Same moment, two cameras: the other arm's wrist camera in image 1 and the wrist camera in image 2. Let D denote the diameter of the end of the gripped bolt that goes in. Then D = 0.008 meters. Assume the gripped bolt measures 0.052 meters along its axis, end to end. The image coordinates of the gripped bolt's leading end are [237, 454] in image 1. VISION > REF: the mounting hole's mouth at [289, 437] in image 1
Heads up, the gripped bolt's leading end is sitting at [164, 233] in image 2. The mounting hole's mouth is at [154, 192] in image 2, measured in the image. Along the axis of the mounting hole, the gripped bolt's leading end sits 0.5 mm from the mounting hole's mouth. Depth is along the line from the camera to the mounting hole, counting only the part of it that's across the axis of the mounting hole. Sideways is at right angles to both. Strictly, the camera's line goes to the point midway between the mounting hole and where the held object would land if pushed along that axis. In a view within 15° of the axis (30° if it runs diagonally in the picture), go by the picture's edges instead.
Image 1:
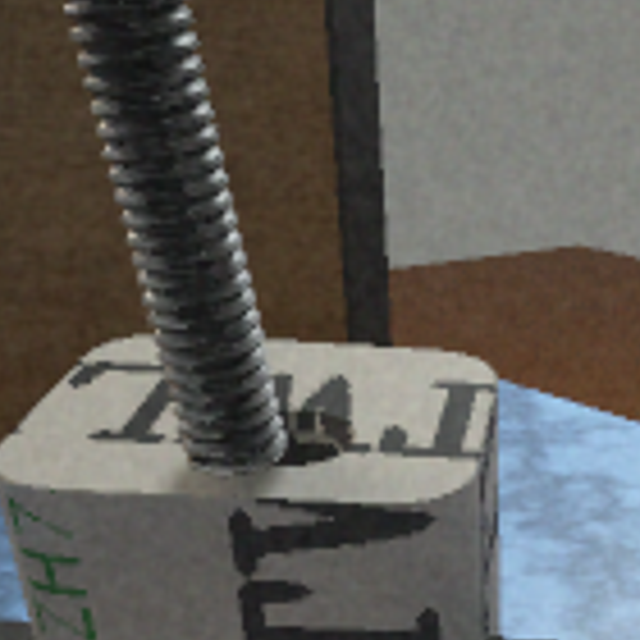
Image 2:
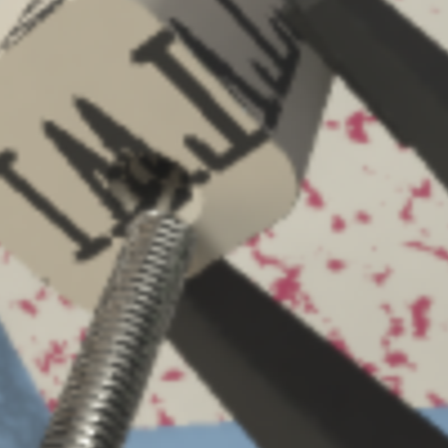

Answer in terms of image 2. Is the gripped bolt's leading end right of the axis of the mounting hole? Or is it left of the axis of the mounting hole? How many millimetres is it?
2.8 mm right
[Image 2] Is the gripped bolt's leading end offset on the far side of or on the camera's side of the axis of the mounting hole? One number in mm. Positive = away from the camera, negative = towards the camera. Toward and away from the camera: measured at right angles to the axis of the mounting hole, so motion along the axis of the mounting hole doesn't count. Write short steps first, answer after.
Image 2: tip at [164, 233], mounting hole at [154, 192]
Image 1: tip at [237, 454], mounting hole at [289, 437]
Let g be the gap along the axis, d the offset away from image 2's camera, and s the offset to the right in image 2
s ≈ 2.8 mm
In image 2 it looks 3.9 mm out along the axis: 0.63 g + 0.77 d - 0.01 s = 3.9
In image 1 it looks -1.1 mm out along the axis: 0.9 g - 0.08 d - 0.43 s = -1.1
Solving: g = 0.5 mm, d = 4.7 mm
=> +4.7
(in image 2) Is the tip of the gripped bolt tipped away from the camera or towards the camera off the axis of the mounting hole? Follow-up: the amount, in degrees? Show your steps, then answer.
If it were straight, the gripped bolt would be seen about 41° from end-on
It's seen about 46° from end-on
Its tail end leans 46 - 41 = 5° away from the camera, so its tip points towards the camera
=> 5 deg towards
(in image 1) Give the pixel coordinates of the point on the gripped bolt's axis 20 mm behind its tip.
[178, 211]
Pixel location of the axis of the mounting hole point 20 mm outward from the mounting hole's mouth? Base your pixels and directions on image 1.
[264, 199]
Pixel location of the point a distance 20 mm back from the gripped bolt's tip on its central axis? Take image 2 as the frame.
[116, 359]
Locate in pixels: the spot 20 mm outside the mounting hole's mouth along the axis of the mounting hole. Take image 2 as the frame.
[105, 304]
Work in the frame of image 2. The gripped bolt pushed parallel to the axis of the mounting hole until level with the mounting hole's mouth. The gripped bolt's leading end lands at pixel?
[165, 231]
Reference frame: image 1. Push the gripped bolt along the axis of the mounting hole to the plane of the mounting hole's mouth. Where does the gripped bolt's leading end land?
[238, 459]
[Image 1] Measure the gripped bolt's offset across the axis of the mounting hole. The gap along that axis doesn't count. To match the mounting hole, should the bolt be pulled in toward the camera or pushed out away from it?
Pushed out
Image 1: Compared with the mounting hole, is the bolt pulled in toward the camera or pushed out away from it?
Pulled in
